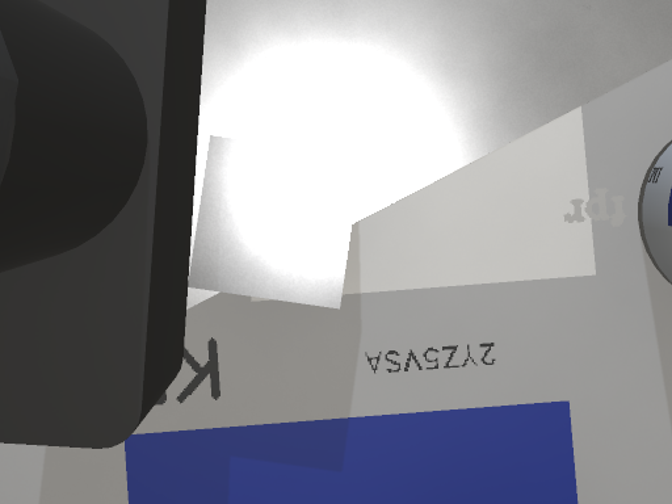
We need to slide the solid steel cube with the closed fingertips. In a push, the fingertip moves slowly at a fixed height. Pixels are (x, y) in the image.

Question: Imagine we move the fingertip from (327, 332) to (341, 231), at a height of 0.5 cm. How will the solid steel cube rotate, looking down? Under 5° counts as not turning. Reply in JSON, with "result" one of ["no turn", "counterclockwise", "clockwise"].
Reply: {"result": "counterclockwise"}
